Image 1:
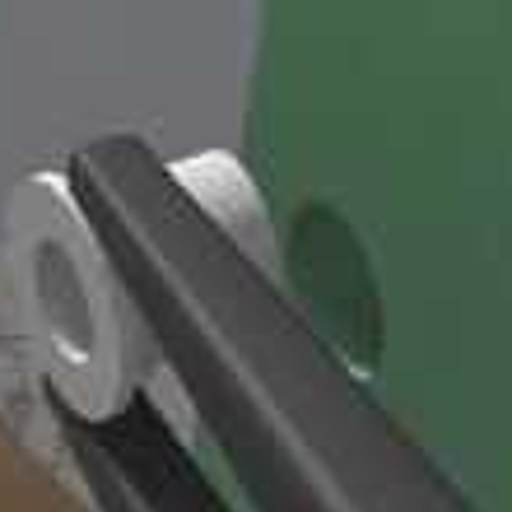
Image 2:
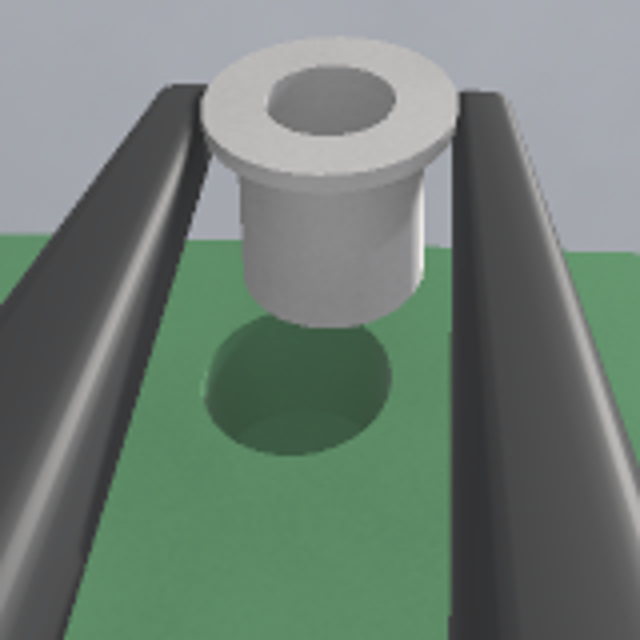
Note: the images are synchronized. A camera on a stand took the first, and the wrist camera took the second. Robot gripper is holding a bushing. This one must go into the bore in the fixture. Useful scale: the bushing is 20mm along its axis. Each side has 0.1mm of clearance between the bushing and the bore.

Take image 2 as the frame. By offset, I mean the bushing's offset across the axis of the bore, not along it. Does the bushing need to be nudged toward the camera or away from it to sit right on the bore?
Toward it
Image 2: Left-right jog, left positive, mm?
4.2 mm
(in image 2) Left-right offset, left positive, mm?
-4.2 mm
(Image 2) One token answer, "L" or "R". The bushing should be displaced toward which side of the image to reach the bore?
L
